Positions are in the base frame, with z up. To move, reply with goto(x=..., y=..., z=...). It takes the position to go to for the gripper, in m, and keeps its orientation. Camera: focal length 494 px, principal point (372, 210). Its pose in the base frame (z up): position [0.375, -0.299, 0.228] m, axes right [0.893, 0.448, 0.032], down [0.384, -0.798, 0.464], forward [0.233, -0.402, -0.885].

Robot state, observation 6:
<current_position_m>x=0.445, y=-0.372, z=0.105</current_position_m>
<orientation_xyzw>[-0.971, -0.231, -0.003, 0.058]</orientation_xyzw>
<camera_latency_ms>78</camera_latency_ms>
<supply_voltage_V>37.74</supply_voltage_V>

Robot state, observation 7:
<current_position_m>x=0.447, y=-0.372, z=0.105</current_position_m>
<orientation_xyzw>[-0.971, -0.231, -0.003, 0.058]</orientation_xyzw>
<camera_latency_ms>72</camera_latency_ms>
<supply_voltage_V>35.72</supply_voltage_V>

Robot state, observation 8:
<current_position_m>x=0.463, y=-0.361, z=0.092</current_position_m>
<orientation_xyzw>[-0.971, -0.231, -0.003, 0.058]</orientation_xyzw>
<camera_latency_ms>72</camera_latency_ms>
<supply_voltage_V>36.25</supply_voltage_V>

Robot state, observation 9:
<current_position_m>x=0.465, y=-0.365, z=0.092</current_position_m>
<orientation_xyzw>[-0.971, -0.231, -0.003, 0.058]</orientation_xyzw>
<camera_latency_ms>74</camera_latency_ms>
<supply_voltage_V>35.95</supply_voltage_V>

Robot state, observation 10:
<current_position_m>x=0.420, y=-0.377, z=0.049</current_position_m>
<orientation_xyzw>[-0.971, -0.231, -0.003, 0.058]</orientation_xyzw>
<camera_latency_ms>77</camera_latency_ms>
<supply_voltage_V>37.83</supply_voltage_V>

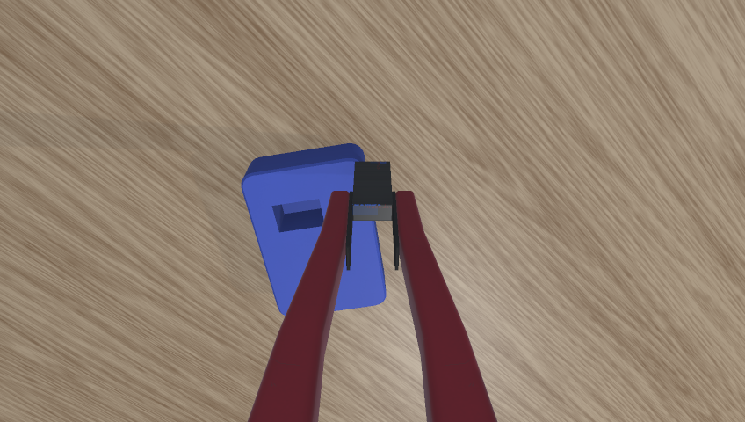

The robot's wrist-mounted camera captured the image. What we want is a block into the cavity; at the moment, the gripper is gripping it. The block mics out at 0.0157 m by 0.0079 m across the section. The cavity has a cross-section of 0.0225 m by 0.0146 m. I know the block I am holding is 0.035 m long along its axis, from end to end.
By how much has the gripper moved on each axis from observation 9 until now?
x=-0.045, y=-0.012, z=-0.043

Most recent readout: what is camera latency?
77 ms

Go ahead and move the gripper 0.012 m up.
goto(x=0.420, y=-0.377, z=0.061)

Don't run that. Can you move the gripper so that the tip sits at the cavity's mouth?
goto(x=0.400, y=-0.415, z=0.047)
